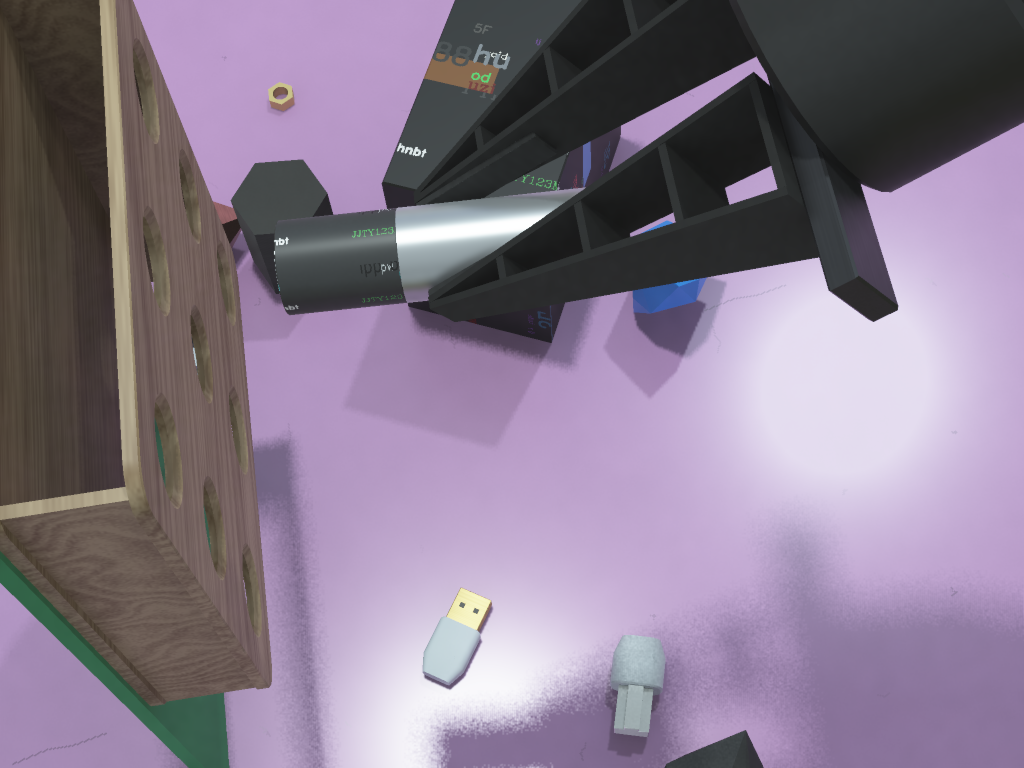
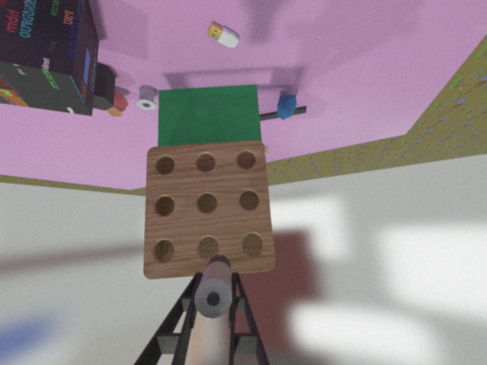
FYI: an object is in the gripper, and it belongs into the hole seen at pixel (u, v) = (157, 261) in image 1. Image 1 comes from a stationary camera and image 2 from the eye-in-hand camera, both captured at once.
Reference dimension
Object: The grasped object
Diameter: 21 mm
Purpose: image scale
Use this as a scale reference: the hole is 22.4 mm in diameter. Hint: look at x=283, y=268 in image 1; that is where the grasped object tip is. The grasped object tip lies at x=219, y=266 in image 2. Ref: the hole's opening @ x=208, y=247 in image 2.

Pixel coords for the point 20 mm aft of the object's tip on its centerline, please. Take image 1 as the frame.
x=372, y=258
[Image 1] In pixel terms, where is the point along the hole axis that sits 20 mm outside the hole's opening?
x=242, y=248
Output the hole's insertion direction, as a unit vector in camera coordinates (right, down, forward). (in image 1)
[-0.99, 0.15, -0.02]
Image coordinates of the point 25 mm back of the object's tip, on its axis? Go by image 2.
x=217, y=274
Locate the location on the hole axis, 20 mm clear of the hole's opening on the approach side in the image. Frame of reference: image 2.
x=204, y=250
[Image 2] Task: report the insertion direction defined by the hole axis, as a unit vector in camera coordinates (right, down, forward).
[0.00, 0.20, 0.98]
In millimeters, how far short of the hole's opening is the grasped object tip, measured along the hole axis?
31 mm
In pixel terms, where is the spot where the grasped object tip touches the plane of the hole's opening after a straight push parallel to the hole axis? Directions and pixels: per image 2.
x=222, y=260
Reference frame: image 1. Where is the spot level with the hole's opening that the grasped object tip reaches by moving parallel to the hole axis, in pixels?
x=145, y=289
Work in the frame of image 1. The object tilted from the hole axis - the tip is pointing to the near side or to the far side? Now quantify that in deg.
3.9° to the far side
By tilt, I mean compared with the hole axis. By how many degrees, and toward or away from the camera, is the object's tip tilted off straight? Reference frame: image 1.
3.9 degrees, away from the camera.
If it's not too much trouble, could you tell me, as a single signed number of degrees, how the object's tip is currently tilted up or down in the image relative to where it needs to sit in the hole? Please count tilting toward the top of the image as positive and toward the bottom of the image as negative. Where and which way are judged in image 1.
+2.5°
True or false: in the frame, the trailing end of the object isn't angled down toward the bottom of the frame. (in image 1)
False
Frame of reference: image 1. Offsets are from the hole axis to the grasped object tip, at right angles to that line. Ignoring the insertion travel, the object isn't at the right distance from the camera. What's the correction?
Move it farther from the camera.
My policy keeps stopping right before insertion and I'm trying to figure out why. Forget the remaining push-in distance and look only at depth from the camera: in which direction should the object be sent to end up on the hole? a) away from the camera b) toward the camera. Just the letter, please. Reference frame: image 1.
a
